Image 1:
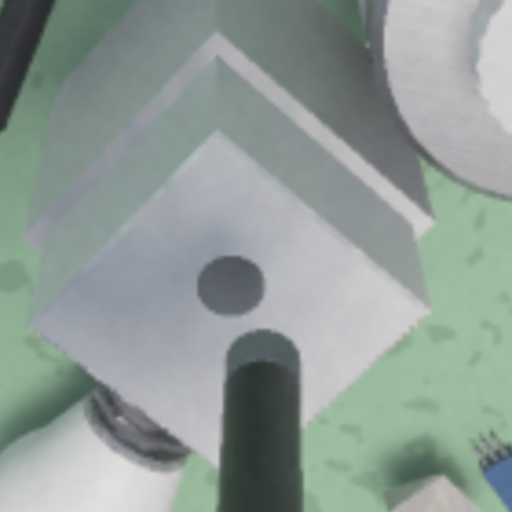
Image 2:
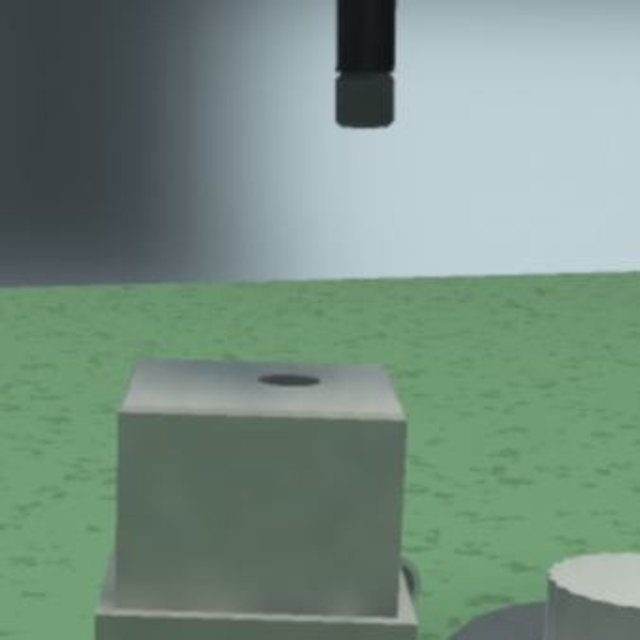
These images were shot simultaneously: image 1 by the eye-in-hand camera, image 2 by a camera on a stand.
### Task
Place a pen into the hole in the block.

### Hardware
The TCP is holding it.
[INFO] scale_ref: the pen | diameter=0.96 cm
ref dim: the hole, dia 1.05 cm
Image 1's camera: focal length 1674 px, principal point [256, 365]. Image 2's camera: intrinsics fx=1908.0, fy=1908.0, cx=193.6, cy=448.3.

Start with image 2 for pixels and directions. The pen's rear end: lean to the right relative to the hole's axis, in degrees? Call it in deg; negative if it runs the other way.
-1.7

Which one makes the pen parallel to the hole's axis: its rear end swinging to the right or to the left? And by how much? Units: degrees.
1.7° right

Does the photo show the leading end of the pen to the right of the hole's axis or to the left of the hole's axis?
right

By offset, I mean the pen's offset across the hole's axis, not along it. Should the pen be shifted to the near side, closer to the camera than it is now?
Yes

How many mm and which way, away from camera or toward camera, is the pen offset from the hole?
5 mm away from the camera.
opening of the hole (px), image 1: [231, 286]
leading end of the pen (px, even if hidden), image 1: [263, 358]
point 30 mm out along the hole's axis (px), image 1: [232, 388]
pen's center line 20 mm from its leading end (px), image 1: [261, 444]
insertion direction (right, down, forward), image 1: [-0.02, -0.50, 0.86]
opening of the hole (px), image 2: [289, 380]
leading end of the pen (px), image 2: [364, 127]
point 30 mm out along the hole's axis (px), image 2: [295, 197]
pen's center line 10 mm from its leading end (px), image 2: [365, 64]
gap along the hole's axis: 41 mm
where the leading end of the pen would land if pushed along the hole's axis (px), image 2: [353, 377]
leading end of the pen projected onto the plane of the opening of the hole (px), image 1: [257, 219]
